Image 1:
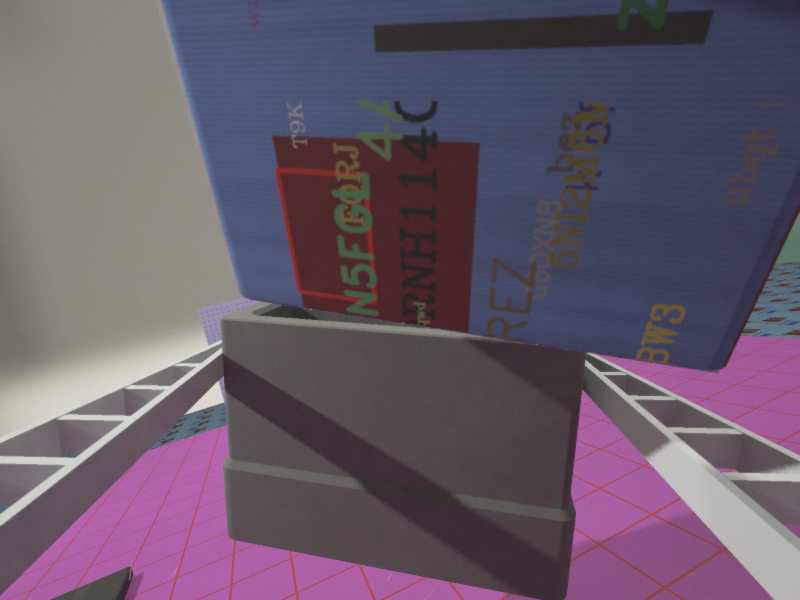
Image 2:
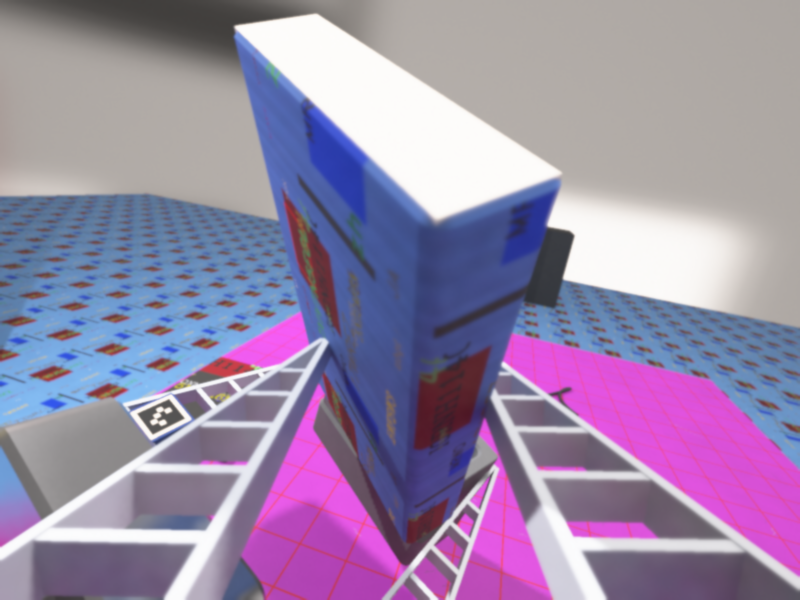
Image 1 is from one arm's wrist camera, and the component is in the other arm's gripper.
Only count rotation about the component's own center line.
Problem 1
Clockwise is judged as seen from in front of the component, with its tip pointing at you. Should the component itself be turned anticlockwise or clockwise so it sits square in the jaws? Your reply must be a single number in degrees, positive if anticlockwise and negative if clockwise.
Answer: 31.3
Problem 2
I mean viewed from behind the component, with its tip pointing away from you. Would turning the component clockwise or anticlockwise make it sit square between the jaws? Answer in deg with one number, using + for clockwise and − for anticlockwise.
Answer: 31.3
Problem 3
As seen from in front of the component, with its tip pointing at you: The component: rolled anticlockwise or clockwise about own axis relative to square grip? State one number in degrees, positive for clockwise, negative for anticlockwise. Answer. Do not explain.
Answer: 31.3
